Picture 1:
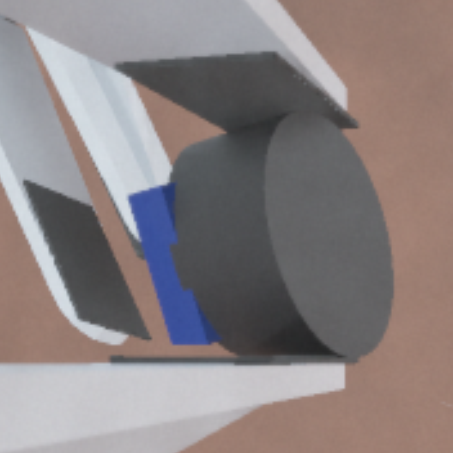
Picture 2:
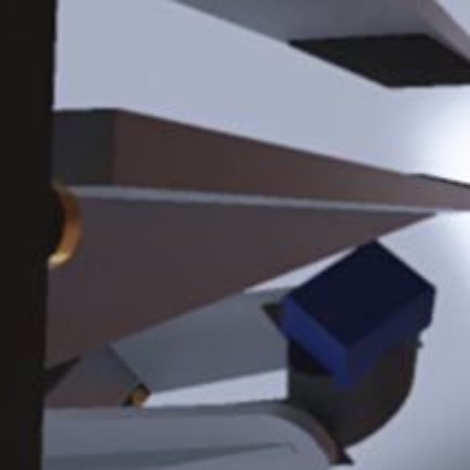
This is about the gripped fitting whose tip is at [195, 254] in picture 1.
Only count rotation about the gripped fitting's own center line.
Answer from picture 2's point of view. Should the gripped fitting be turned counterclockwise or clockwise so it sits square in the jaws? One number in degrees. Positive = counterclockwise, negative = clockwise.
19.5

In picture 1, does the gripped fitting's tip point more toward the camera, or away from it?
away

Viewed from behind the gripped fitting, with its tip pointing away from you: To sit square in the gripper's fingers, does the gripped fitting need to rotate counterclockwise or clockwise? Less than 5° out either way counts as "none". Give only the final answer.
clockwise
